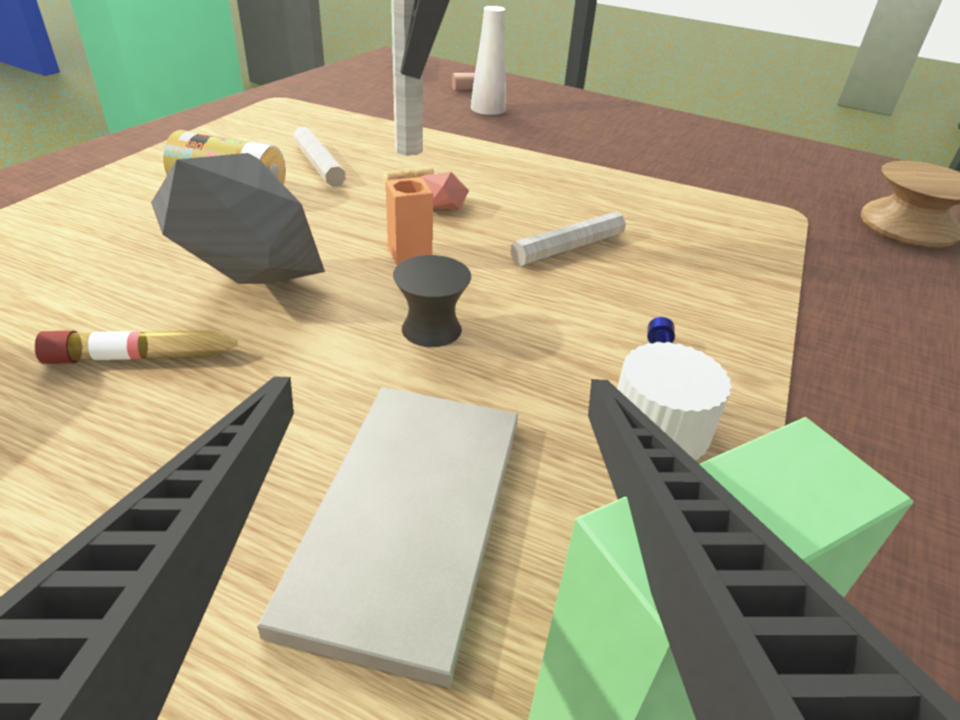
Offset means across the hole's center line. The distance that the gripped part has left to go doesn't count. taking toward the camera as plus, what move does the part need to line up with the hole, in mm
+5.0 mm
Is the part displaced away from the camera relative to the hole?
Yes
